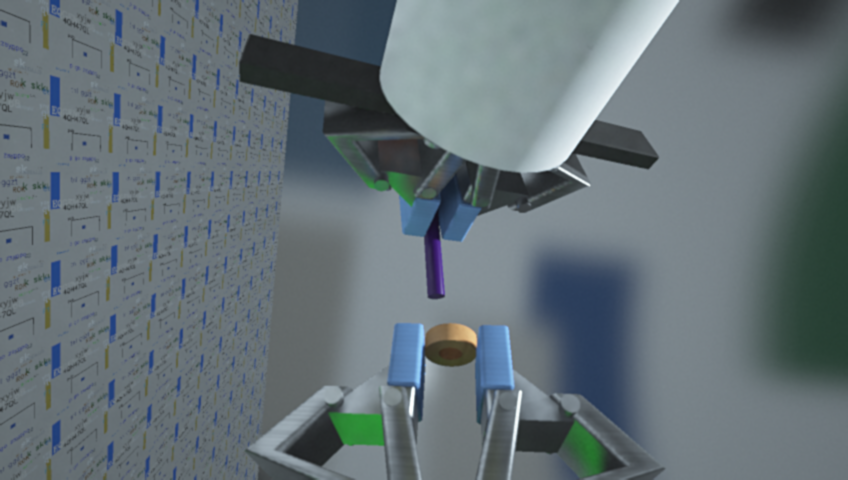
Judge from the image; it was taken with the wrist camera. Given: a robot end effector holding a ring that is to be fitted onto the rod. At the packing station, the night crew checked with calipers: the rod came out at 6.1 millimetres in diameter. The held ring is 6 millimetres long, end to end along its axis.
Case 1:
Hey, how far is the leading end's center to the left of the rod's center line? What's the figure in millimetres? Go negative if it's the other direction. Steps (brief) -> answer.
Leading end at [450, 337], rod at [436, 296]
Gap along the axis ≈ 14.9 mm
Pushed straight on, it lands at [447, 292]
Its miss has a component of 10.9 px right
Scale that way ≈ 2.95 px/mm
Offset = 10.9 / 2.95 = 3.7 mm
Answer: -3.7
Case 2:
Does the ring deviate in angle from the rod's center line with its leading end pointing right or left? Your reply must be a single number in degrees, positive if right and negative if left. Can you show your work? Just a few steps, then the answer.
Leading end at [450, 337]
10 mm back along its center line: [450, 365]
If it were straight, that would be at [453, 369]
The difference has a component of 2.9 px left
At about 3.27 px/mm, that's 2.9 / 3.27 = 0.9 mm
Its back end leans asin(0.9 / 10) = 5° that way, so its leading end points right
Answer: +5
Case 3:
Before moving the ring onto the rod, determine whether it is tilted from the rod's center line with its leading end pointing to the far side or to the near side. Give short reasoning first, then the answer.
If it were straight, the ring would be seen about 77° from end-on
It's seen about 58° from end-on
Its back end leans 77 - 58 = 19° to the near side, so its leading end points to the far side
Answer: far side
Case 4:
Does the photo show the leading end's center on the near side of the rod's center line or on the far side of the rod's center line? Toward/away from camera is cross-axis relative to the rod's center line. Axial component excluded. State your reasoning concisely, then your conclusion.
Leading end at [450, 337], rod at [436, 296]
Gap along the axis ≈ 14.9 mm
Pushed straight on, it lands at [447, 292]
Its miss has a component of 3.1 px to the near side
Scale that way ≈ 0.93 px/mm
Offset = 3.1 / 0.93 = 3.3 mm
Answer: near side
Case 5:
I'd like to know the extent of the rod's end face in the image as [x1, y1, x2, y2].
[427, 293, 445, 299]
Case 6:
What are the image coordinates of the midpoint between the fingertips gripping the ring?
[450, 346]
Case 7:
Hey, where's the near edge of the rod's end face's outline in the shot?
[436, 293]
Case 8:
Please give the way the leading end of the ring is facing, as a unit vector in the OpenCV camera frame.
[0.05, -0.71, 0.70]
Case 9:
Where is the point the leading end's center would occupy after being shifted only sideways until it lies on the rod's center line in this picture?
[439, 340]
